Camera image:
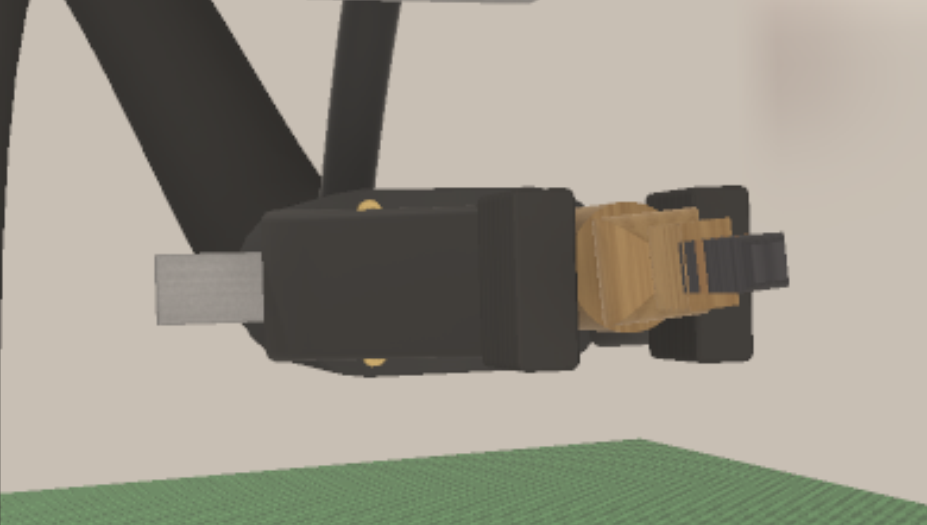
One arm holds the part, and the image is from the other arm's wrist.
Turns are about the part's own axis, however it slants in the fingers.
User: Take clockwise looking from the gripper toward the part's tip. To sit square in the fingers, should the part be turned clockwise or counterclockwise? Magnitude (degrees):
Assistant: 5° counterclockwise
